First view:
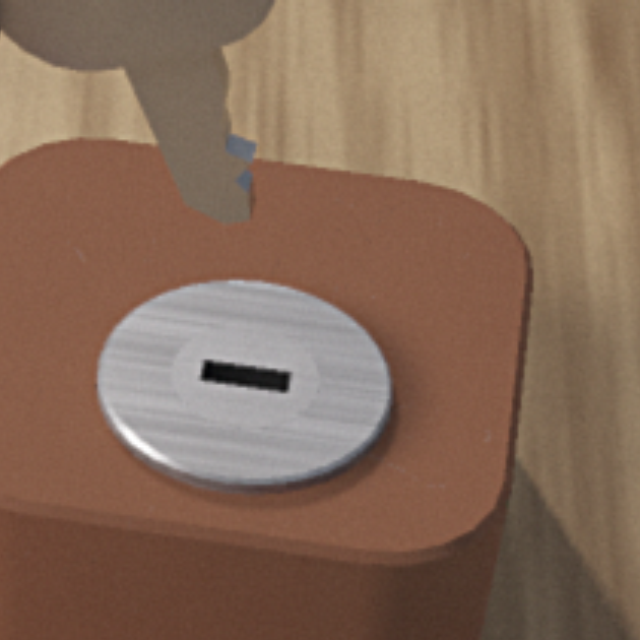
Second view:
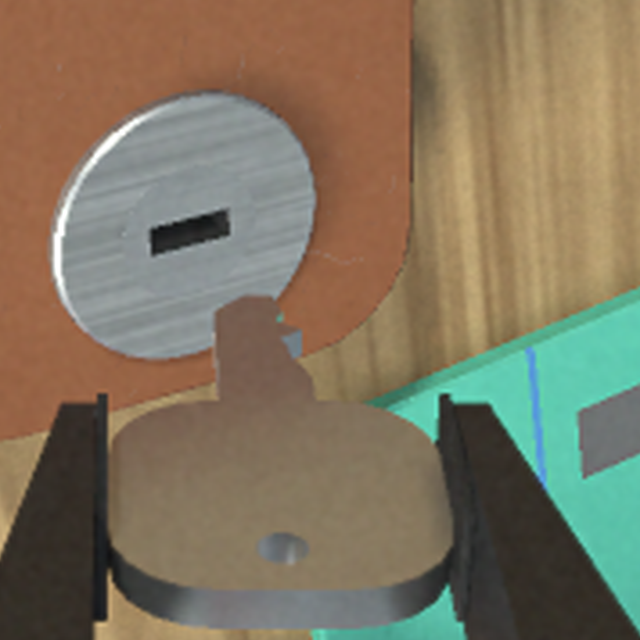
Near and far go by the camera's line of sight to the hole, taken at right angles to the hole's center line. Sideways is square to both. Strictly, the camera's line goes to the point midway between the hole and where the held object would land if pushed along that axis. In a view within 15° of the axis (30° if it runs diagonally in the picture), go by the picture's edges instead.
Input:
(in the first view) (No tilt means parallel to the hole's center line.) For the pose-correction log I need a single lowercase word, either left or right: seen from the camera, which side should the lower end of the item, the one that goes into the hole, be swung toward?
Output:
left
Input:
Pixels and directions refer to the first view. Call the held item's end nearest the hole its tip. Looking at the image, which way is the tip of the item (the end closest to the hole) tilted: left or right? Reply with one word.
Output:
right
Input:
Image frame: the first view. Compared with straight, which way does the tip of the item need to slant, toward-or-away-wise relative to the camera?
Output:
Away from the camera
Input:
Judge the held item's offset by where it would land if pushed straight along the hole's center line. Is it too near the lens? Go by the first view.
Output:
No
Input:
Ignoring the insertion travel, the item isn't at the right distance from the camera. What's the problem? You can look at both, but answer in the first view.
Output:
It's too far from the camera.
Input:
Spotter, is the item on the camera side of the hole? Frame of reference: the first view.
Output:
No
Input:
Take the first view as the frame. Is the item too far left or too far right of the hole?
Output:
left
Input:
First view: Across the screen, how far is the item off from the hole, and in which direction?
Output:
2.1 mm to the left
